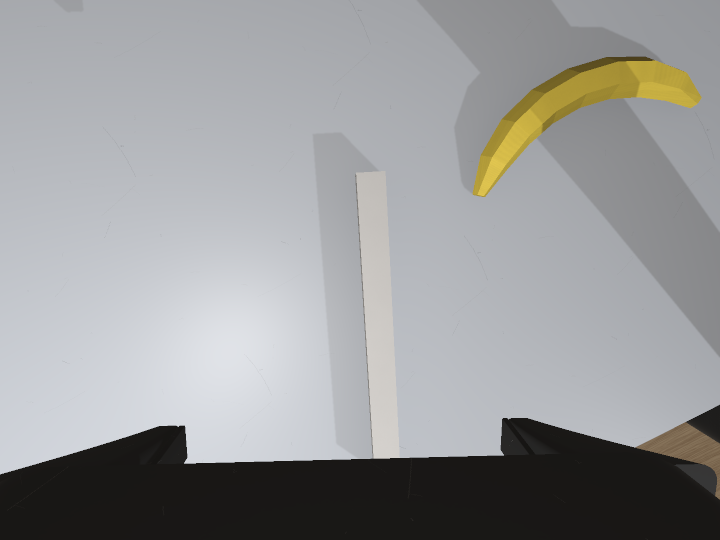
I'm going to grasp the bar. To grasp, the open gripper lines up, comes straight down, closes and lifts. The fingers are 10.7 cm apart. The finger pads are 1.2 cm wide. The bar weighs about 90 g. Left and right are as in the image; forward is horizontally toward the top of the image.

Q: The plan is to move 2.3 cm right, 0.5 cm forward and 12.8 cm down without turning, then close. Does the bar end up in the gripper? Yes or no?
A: No
